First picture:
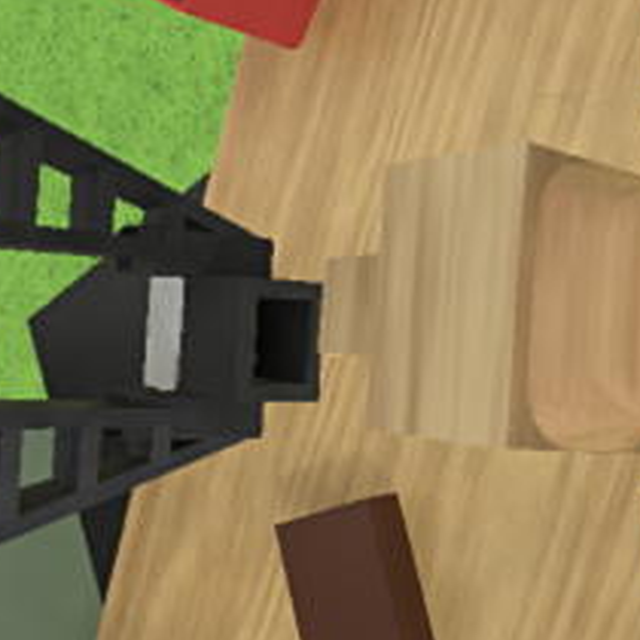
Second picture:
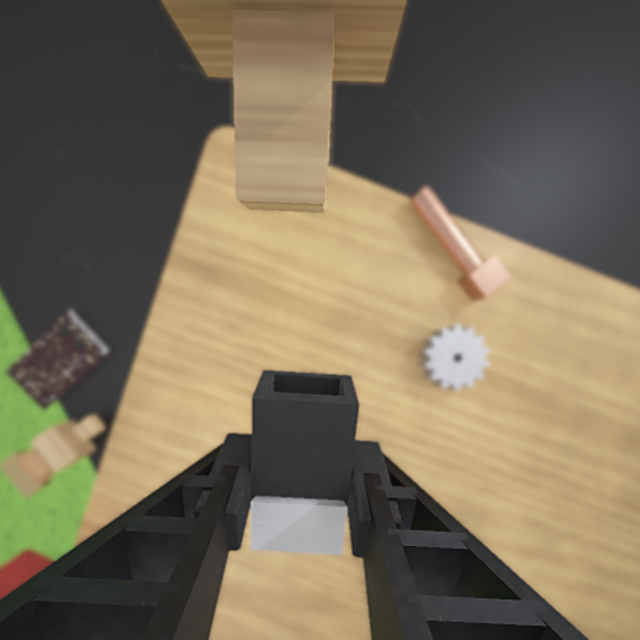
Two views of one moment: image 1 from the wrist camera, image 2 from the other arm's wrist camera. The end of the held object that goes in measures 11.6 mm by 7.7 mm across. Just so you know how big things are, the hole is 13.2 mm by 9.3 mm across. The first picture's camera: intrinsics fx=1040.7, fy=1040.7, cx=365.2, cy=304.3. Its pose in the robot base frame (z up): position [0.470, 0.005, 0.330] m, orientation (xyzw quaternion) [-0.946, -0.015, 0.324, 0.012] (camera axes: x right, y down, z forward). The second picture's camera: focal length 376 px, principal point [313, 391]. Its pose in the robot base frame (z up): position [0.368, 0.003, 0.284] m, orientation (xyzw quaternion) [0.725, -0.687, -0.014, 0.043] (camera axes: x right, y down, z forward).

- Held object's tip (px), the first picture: [345, 308]
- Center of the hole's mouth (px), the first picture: [283, 340]
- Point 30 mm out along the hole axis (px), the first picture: [402, 349]
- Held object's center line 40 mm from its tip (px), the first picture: [611, 307]
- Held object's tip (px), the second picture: [283, 207]
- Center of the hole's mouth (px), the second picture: [306, 384]
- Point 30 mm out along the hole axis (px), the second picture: [317, 206]
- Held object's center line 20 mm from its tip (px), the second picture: [287, 26]
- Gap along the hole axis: 29 mm
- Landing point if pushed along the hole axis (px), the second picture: [277, 400]
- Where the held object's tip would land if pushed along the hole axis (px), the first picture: [235, 306]
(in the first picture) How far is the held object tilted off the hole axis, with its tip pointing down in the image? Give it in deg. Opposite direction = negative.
1
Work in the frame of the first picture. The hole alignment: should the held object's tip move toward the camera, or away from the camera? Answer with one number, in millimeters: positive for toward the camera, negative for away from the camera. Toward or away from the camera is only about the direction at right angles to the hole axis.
-8
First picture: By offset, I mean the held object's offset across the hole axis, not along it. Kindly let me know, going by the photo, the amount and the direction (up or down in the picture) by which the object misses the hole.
Up, 5 mm
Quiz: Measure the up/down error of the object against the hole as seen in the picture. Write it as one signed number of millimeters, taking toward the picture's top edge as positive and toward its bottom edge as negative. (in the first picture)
+5 mm
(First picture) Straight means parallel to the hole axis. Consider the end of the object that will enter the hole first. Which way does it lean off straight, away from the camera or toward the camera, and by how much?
Toward the camera, 5°
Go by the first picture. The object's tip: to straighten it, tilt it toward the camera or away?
Away, by 5°.
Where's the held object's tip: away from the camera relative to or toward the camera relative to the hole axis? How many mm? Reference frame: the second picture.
Toward, 8 mm
